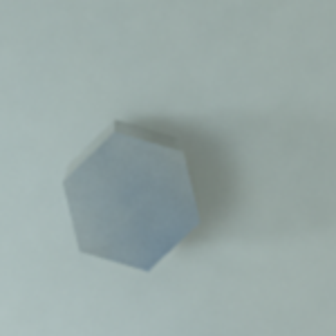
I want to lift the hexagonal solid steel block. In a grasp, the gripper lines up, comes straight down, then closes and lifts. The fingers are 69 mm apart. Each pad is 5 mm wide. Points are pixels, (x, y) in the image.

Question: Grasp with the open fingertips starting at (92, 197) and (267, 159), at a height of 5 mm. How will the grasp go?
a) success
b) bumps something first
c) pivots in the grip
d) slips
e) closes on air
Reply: b
